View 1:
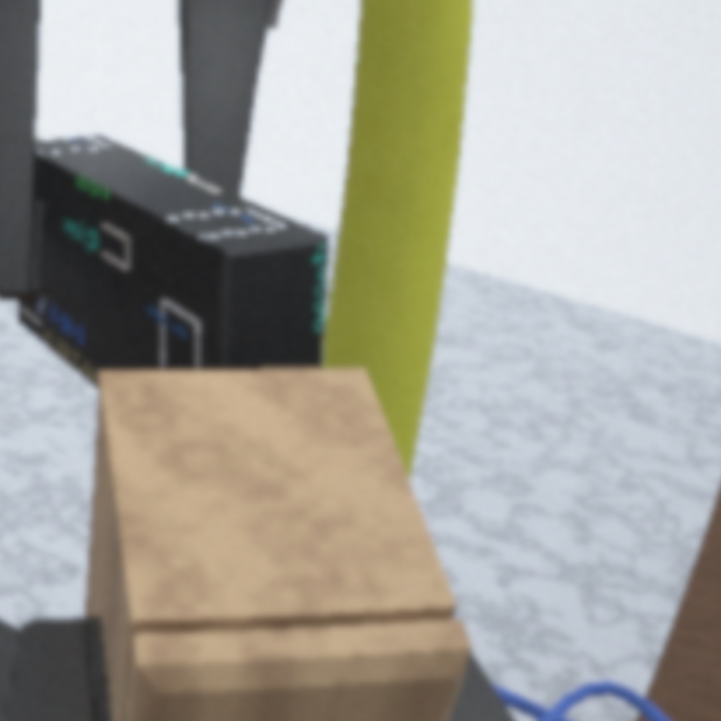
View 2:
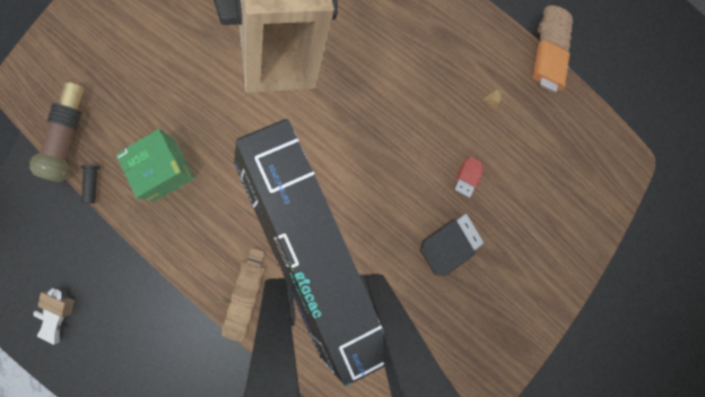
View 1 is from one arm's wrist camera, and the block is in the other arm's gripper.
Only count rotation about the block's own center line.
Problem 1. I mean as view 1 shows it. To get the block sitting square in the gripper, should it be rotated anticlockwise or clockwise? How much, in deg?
2 deg clockwise
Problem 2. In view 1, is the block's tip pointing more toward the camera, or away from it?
Toward
